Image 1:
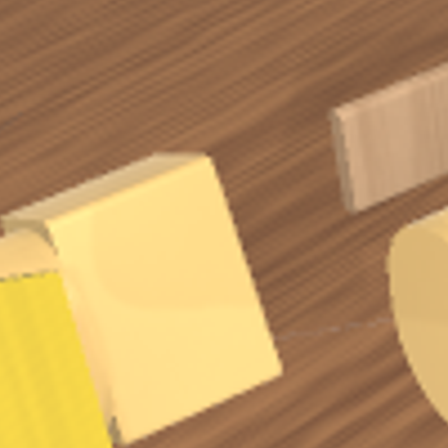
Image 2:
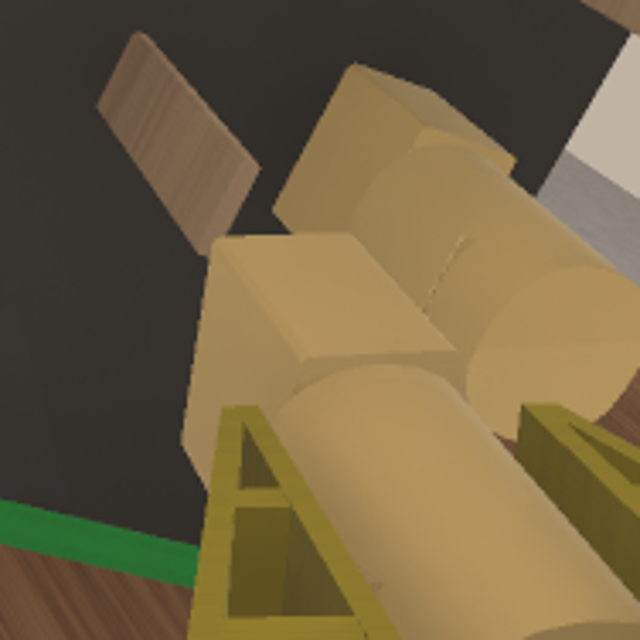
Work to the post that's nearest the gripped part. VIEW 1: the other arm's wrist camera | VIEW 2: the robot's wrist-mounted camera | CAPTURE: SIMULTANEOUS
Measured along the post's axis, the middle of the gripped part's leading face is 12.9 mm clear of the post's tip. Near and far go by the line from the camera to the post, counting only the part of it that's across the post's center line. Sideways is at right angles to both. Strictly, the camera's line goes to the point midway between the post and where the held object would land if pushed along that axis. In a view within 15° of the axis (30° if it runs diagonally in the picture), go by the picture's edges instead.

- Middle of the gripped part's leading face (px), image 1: (220, 261)
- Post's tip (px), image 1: (342, 162)
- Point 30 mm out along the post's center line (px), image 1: (32, 292)
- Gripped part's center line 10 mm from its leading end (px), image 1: (116, 306)
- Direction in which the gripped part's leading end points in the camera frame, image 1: [0.87, -0.36, 0.35]
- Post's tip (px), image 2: (228, 209)
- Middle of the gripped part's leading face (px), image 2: (264, 340)
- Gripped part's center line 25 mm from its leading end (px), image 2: (434, 581)
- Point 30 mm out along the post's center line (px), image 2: (406, 440)
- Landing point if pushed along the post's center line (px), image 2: (202, 251)
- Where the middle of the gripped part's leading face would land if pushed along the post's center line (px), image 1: (347, 207)
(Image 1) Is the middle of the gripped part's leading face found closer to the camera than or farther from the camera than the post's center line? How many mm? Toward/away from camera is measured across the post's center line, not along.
Farther, 2.6 mm
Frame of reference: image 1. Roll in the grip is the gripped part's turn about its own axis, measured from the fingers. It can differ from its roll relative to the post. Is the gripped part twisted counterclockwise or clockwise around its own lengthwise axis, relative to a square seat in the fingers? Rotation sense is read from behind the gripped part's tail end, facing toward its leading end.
Clockwise
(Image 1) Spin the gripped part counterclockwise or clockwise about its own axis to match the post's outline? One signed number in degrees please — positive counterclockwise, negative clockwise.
-19
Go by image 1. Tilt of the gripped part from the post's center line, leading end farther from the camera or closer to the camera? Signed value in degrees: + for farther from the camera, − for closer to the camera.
0
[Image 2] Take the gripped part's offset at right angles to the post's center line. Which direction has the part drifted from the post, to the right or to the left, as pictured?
It has drifted to the left.
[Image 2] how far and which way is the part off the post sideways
4.0 mm left
